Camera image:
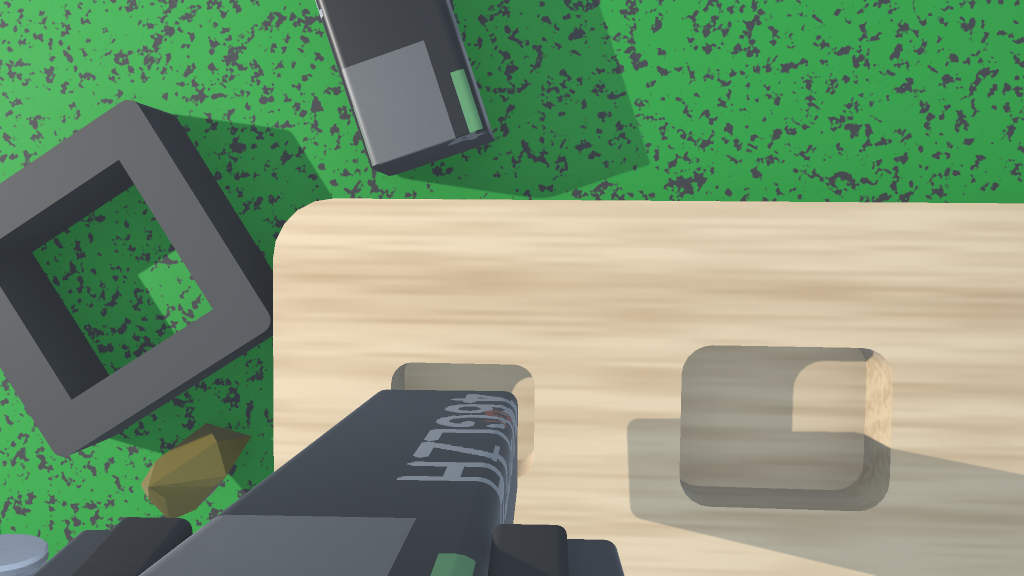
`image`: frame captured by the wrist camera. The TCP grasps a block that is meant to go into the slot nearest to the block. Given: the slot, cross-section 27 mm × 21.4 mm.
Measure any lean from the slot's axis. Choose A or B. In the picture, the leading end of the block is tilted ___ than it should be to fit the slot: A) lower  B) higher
A
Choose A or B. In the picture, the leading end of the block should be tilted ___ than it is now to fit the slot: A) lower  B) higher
B
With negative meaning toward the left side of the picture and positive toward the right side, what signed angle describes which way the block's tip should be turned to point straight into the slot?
+1.6°
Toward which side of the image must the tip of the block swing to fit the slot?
Right
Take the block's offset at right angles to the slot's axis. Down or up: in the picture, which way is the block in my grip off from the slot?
up
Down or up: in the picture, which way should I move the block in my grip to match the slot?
down
